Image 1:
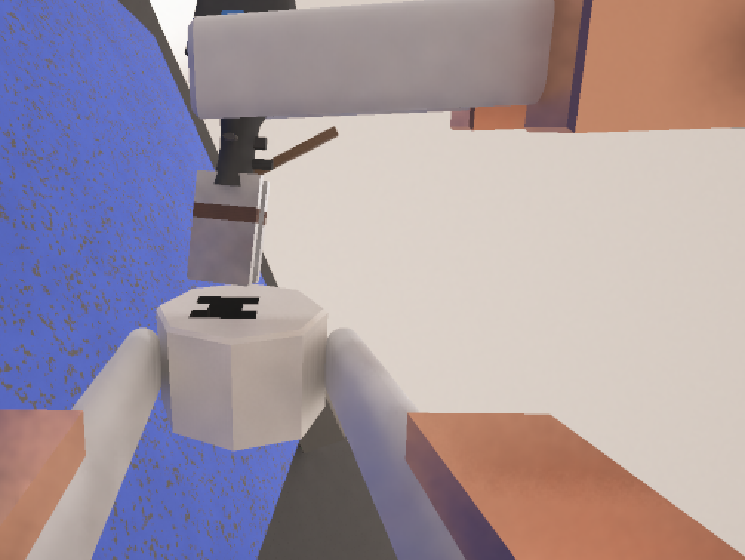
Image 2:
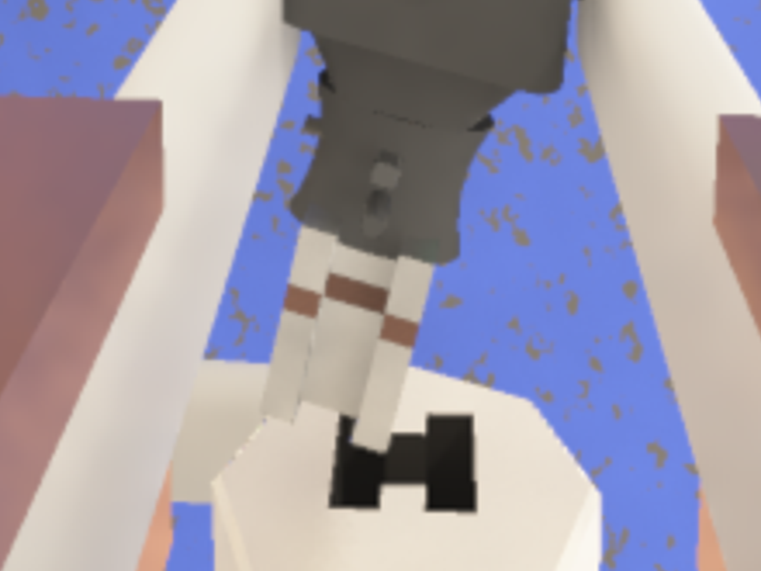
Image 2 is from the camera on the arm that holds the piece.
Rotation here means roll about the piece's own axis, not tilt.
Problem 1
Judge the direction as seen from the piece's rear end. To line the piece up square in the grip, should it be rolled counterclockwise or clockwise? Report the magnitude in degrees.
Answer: counterclockwise, 7 degrees

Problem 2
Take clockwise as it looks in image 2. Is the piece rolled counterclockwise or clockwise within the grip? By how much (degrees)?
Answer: clockwise, 7 degrees

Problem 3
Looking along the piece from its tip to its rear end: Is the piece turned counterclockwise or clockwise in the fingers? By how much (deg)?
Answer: counterclockwise, 7 degrees
